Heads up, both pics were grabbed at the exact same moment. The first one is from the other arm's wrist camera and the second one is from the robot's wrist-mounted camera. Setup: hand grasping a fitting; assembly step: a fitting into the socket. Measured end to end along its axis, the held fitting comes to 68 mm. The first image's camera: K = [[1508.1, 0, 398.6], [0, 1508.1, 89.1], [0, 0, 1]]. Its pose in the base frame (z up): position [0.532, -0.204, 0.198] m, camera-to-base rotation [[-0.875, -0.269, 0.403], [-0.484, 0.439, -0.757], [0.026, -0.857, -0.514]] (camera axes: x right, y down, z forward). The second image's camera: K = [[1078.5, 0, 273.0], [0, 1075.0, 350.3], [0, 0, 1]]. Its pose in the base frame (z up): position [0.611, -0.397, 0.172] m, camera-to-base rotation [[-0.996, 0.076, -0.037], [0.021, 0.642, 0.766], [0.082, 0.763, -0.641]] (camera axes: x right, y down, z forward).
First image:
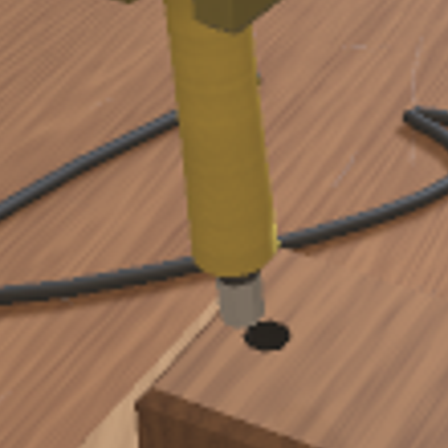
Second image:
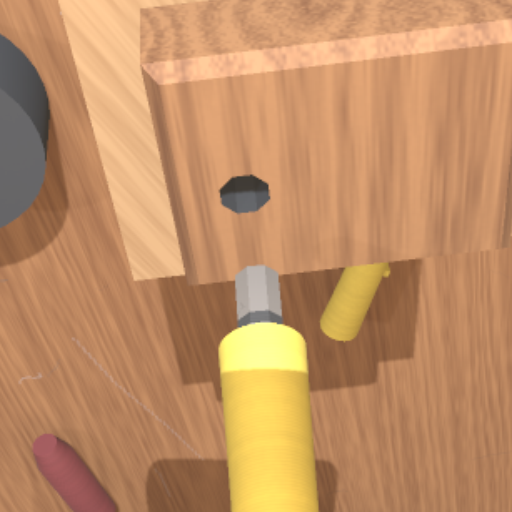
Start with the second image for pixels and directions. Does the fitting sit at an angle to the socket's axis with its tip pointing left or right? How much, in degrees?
Right, 1°

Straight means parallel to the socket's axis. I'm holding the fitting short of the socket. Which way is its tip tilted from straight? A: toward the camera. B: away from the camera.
A

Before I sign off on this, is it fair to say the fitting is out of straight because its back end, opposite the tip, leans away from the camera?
Yes

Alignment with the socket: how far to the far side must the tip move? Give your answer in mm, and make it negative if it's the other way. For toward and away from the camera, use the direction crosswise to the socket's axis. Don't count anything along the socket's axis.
-6

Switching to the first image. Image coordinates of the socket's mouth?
(267, 336)

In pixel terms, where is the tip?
(242, 313)

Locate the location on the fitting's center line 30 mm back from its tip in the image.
(217, 92)

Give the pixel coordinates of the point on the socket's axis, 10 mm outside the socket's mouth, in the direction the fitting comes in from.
(265, 267)

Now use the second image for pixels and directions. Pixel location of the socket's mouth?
(244, 194)

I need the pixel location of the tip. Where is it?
(256, 278)

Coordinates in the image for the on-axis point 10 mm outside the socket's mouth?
(251, 258)

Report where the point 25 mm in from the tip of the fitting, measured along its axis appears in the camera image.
(272, 479)

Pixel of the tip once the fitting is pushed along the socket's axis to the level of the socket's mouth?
(252, 231)

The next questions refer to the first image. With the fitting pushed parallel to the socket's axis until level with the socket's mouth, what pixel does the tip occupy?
(244, 365)

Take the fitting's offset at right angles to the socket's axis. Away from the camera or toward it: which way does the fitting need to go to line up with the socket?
away

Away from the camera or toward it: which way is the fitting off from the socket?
toward
